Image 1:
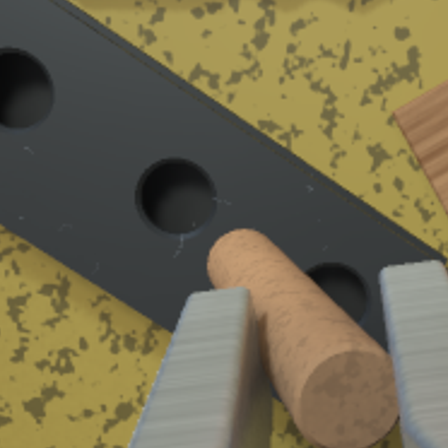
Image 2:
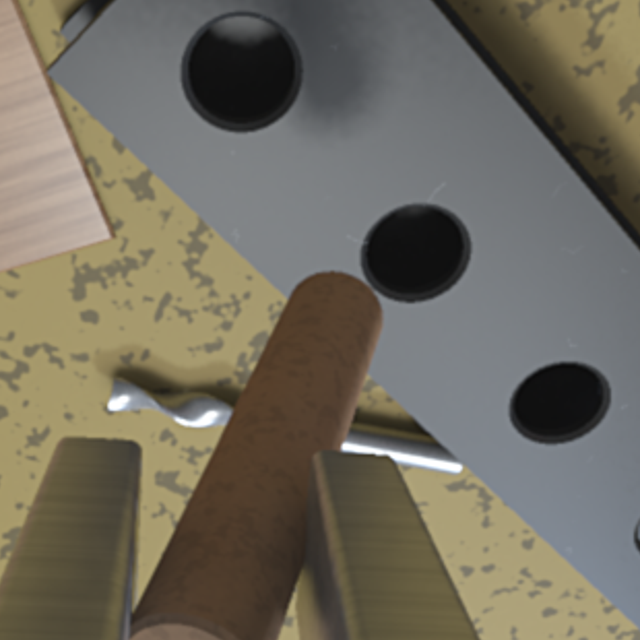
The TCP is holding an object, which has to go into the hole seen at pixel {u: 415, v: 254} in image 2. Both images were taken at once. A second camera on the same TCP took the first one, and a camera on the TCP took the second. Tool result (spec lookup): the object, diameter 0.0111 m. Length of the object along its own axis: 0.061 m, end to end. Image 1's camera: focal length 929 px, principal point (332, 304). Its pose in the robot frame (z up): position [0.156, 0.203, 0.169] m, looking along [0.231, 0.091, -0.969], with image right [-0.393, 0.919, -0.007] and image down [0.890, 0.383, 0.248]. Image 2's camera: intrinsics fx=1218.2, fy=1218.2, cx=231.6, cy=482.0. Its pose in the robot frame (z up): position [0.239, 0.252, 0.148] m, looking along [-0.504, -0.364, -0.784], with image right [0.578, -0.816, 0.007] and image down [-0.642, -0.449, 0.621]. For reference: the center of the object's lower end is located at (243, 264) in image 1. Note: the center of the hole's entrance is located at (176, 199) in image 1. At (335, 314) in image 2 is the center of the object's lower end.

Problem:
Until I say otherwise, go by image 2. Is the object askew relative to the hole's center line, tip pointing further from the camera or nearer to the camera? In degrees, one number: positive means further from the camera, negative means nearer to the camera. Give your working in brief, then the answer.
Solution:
Tip at (335, 314)
50 mm back along its center line: (222, 587)
If it were straight, that would be at (381, 632)
The difference has a component of 58.5 px nearer to the camera
At about 9.05 px/mm, that's 58.5 / 9.05 = 6.5 mm
Its tail end leans asin(6.5 / 50) = 7° that way, so its tip points further from the camera
Answer: +7

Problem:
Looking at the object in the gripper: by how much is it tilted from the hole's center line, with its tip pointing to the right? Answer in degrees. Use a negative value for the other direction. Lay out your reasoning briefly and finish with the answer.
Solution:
Tip at (335, 314)
50 mm back along its center line: (222, 587)
If it were straight, that would be at (381, 632)
The difference has a component of 142.4 px to the left
At about 12.38 px/mm, that's 142.4 / 12.38 = 11.5 mm
Its tail end leans asin(11.5 / 50) = 13° that way, so its tip points to the right
Answer: +13

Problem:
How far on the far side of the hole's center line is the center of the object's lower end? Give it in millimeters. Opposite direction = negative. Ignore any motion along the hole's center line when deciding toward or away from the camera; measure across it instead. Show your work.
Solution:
Image 2: tip at (335, 314), hole at (415, 254)
Image 1: tip at (243, 264), hole at (176, 199)
Let g be the gap along the axis, d the offset away from image 2's camera, and s the offset to the right in image 2
s ≈ -11.1 mm
In image 2 it looks 3.9 mm out along the axis: 0.49 g + 0.87 d + 0.06 s = 3.9
In image 1 it looks 14.0 mm across the axis (down is positive): -0.98 d - 0.2 s = 14.0
Solving: g = 30.7 mm, d = -12.0 mm
Answer: -12.0
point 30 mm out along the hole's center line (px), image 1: (142, 226)
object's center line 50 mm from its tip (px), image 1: (323, 365)
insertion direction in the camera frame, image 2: [-0.01, -0.62, 0.78]
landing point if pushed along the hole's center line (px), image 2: (318, 195)
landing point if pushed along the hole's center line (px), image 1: (259, 230)
